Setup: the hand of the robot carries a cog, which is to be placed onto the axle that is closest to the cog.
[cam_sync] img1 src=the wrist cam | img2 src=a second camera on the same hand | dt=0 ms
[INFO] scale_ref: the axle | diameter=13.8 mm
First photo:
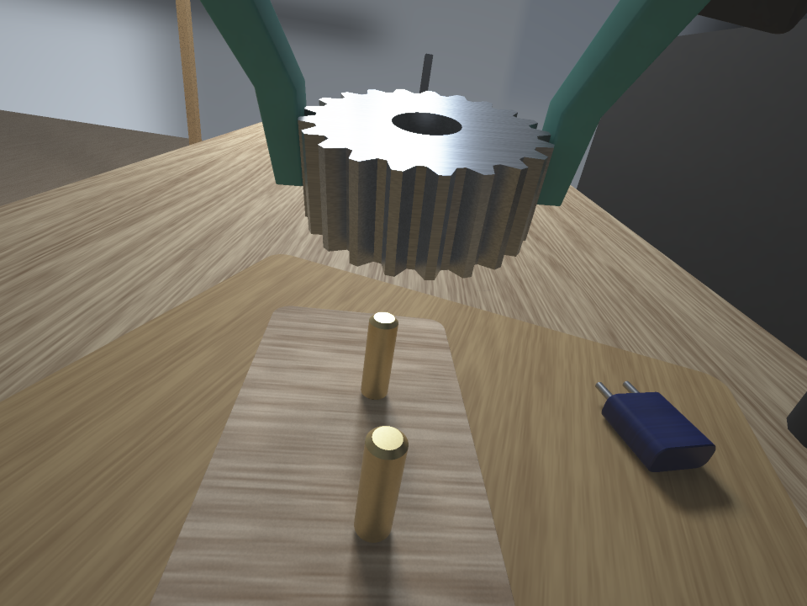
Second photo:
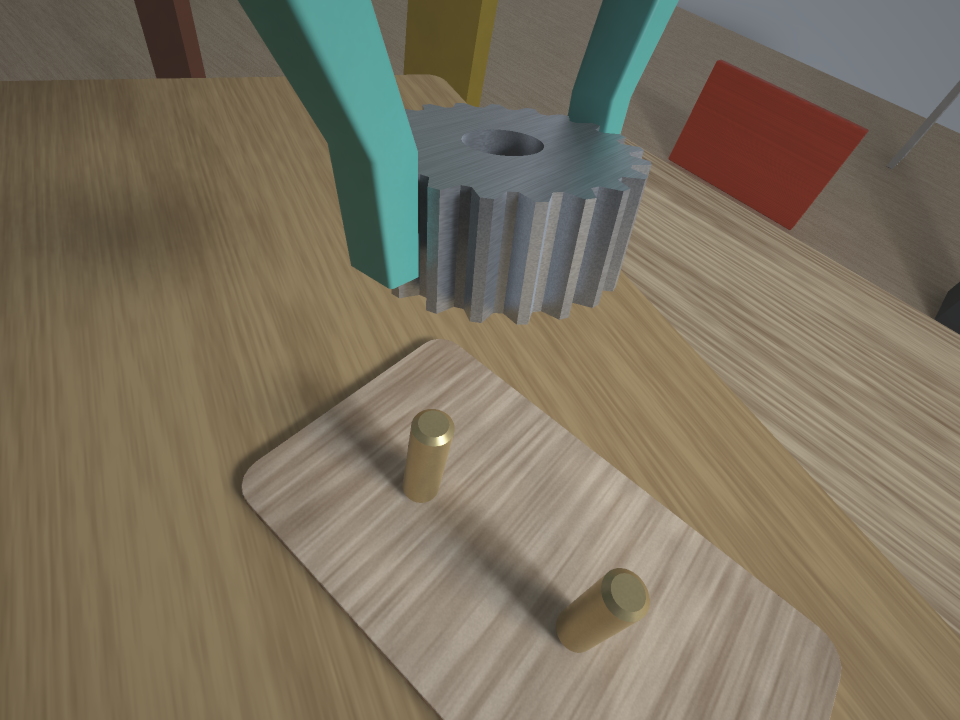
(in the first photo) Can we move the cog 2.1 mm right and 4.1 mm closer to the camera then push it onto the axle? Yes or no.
No. Swing the cog's top 2° right and 11° farther from the camera, pivoting on its bottom. Then make that move, and push it straight on.
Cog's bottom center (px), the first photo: (416, 214)
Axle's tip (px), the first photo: (387, 437)
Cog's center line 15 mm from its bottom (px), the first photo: (423, 153)
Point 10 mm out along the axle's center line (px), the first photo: (391, 413)
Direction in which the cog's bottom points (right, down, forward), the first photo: [-0.08, 0.76, 0.64]
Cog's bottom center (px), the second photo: (491, 249)
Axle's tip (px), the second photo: (433, 423)
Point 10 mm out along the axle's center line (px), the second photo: (437, 405)
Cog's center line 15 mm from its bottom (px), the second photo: (499, 177)
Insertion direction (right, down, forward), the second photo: [-0.18, 0.63, 0.75]
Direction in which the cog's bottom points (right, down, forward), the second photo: [-0.08, 0.76, 0.64]
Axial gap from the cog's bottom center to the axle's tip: 70.6 mm
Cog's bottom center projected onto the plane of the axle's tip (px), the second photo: (447, 429)
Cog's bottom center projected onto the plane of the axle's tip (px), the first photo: (382, 427)
